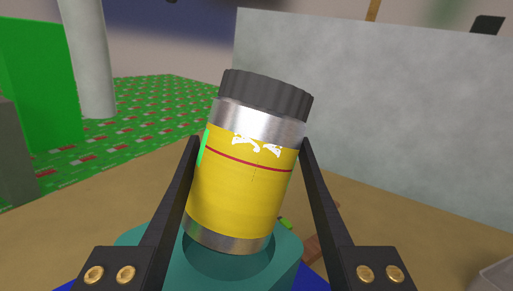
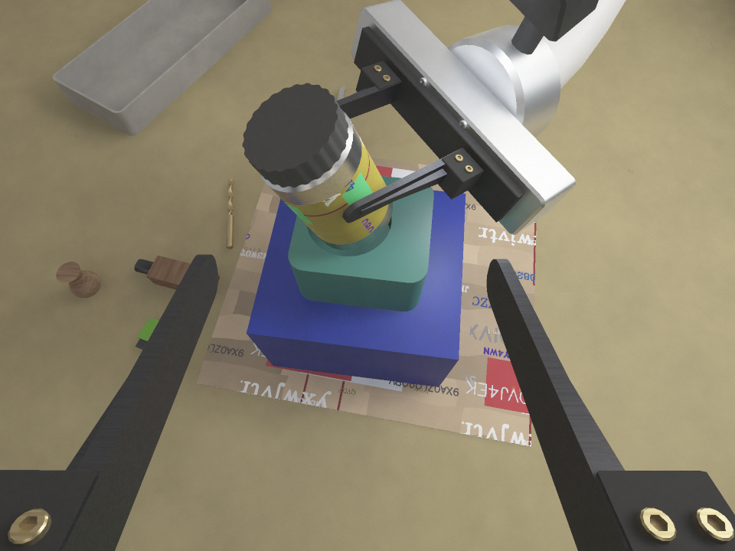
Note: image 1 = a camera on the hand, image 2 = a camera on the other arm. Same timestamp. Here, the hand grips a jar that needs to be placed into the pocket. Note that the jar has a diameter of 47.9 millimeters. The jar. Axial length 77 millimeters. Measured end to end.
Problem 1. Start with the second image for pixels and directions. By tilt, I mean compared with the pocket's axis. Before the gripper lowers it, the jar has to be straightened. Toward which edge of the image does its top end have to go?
Right
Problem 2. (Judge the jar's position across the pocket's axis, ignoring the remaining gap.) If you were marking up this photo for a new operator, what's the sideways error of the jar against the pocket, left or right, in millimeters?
Right, 3 mm
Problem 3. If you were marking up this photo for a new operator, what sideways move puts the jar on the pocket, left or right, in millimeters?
Left, 3 mm
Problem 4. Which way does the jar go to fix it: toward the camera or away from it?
Away from the camera, 2 mm.
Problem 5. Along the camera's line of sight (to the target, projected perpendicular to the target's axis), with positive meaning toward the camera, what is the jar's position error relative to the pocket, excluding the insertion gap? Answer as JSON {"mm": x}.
{"mm": 2}
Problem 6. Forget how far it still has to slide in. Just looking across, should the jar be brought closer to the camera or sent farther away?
farther away
